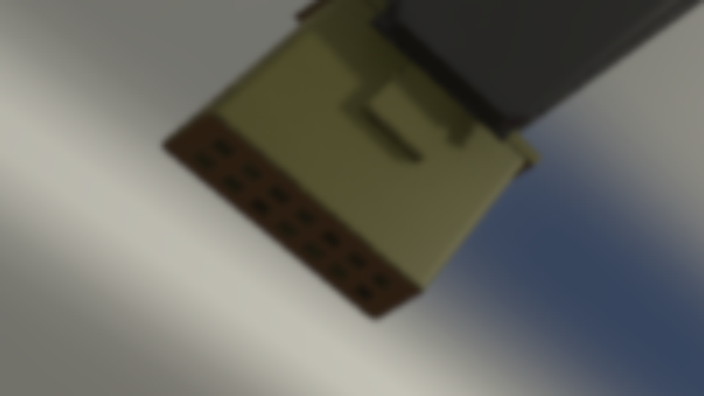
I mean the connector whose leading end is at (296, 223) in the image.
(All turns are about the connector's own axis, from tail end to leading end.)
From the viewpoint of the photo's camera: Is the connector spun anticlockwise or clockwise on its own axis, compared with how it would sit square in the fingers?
Clockwise

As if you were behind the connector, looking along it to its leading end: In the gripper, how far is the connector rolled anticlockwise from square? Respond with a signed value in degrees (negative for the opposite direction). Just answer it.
5
